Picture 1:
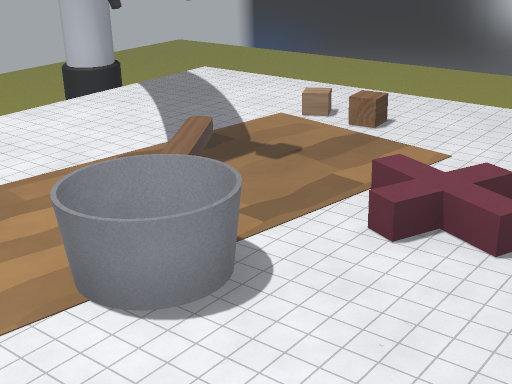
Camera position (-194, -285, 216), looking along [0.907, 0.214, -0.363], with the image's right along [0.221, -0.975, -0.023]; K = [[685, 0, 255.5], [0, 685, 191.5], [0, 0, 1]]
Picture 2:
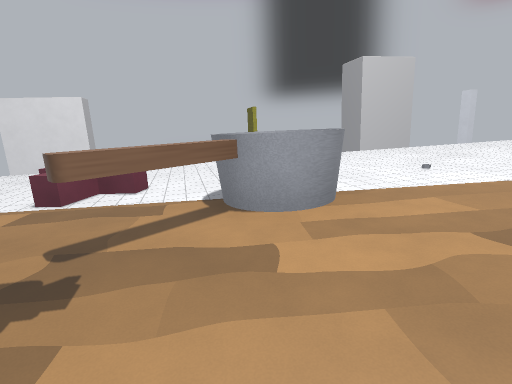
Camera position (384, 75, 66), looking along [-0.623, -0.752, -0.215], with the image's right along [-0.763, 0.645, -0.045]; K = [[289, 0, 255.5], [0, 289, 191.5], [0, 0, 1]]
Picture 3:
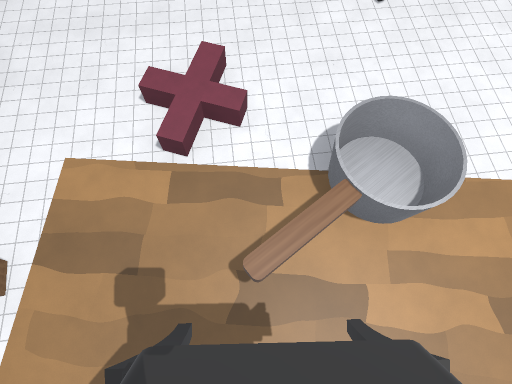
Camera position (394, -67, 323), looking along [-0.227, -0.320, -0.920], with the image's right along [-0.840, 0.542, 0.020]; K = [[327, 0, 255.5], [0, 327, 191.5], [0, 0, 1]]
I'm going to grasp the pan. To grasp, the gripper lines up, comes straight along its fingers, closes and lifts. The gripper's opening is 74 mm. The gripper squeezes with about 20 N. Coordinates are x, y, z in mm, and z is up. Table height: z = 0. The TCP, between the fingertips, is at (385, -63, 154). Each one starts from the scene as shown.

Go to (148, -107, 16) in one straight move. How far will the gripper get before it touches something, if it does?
About 190 mm

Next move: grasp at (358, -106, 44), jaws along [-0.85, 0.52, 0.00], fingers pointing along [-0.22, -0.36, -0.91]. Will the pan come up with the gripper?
No

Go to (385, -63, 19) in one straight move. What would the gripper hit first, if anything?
Nothing

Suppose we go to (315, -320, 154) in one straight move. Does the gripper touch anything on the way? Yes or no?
No
